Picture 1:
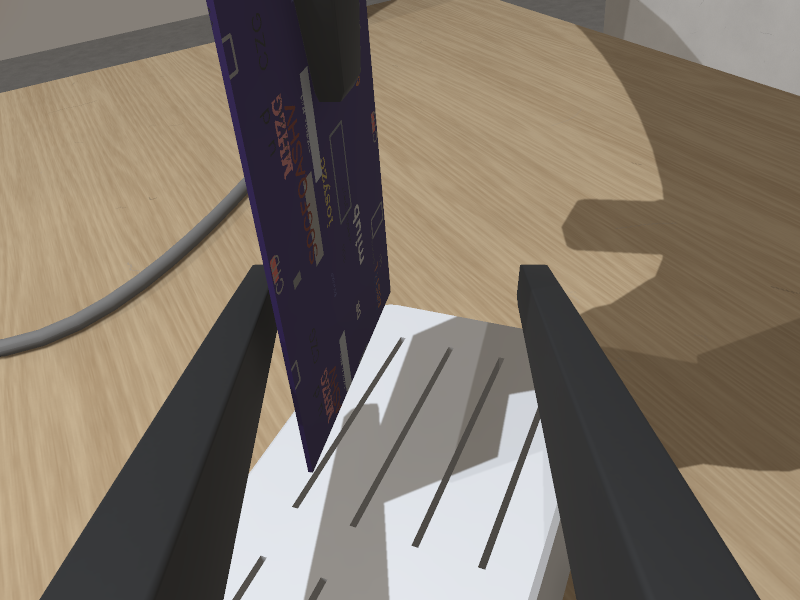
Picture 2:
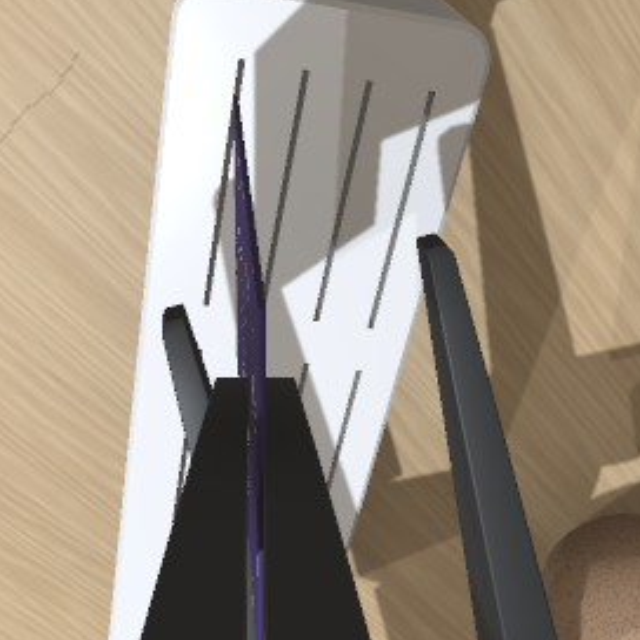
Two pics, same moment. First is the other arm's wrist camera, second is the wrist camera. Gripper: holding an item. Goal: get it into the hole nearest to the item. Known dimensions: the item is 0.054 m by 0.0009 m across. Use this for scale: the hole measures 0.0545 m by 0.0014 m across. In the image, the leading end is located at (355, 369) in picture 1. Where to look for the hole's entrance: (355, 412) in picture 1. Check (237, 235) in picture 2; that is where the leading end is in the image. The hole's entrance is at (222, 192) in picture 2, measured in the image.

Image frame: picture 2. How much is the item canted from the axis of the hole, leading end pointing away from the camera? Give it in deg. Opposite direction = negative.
0
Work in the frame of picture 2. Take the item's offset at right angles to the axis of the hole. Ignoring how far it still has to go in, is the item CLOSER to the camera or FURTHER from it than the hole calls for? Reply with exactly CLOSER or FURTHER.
FURTHER
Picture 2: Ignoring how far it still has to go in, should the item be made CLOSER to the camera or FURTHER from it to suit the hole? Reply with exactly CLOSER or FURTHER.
CLOSER
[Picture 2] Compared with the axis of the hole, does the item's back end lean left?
No
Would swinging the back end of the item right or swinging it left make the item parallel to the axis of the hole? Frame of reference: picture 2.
Left
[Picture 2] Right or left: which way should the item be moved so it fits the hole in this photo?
left
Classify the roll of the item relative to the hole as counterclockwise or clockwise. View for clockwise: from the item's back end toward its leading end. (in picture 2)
Counterclockwise
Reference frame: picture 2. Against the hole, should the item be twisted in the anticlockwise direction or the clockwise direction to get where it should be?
clockwise
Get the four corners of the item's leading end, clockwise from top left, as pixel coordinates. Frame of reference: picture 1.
(385, 295), (389, 296), (315, 467), (311, 466)
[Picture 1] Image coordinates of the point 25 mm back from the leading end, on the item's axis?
(342, 271)
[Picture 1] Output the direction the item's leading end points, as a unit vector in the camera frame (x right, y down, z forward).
[0.06, 0.79, 0.61]
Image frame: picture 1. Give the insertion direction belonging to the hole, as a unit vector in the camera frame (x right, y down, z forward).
[0.10, 0.80, 0.60]
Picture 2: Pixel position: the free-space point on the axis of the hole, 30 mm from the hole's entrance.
(219, 247)
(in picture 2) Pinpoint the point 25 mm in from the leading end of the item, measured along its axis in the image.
(242, 289)
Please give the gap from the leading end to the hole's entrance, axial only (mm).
16.3
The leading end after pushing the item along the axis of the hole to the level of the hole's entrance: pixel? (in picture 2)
(237, 206)
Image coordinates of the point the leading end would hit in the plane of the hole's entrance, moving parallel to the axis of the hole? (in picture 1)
(365, 424)
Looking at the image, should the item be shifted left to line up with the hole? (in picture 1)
Yes
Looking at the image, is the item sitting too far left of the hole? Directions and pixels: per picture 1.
No
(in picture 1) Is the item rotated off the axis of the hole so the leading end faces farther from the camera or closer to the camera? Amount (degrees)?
1° farther
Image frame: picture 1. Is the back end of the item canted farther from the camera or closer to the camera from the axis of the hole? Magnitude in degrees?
1° closer
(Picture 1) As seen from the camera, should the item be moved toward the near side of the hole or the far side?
far
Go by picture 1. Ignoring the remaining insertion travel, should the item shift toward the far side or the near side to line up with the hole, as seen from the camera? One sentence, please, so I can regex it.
It should shift toward the far side.
